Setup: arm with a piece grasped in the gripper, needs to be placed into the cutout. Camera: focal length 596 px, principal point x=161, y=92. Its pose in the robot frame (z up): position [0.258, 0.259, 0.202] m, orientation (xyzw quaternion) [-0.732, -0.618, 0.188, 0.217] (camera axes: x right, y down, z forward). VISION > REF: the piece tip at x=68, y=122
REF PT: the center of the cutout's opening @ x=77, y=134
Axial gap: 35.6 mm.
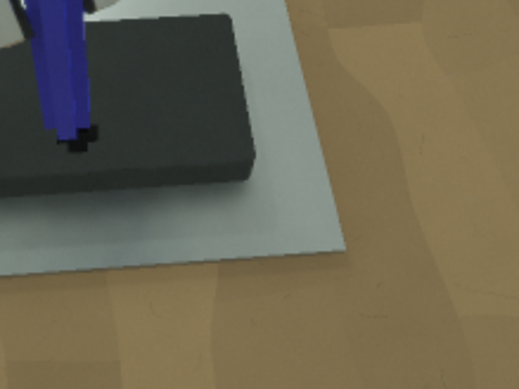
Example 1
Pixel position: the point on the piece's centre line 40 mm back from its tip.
x=56, y=19
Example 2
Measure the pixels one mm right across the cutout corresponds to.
2.9
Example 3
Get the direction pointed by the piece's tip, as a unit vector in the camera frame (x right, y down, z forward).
[-0.05, 0.64, 0.77]
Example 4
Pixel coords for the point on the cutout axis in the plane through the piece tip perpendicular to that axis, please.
x=63, y=75
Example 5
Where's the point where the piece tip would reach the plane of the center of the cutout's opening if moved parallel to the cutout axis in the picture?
x=82, y=176
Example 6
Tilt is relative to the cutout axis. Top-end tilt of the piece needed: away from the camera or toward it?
The top end needs tilting 5° toward the camera.
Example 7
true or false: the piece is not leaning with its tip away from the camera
true
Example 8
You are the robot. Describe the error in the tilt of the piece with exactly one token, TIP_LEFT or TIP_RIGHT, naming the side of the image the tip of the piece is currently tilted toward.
TIP_LEFT
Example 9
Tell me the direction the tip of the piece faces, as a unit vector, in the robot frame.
[0.10, -0.08, -0.99]
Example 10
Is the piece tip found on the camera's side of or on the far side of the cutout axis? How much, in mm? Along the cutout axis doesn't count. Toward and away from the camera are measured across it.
camera's side, 16 mm
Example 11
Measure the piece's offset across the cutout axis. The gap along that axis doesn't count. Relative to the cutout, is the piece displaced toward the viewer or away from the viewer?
Toward the viewer
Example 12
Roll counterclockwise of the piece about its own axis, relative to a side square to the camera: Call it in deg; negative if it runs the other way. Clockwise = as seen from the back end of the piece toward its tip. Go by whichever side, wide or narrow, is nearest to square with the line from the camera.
-7
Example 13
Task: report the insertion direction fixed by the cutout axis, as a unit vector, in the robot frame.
[0.00, 0.00, -1.00]
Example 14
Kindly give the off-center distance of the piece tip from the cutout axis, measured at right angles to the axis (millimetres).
17 mm
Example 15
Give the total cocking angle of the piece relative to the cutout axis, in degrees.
7°
